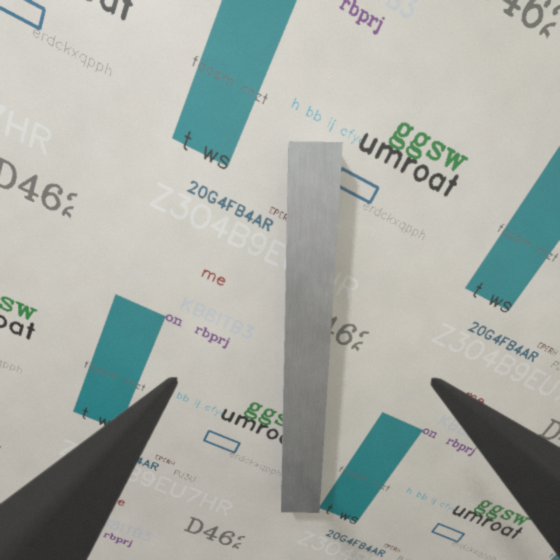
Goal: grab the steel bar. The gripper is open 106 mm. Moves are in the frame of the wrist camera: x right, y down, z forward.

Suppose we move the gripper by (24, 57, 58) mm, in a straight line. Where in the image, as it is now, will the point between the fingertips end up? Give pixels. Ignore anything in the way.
(332, 433)

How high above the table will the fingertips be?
23 mm

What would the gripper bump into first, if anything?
Nothing
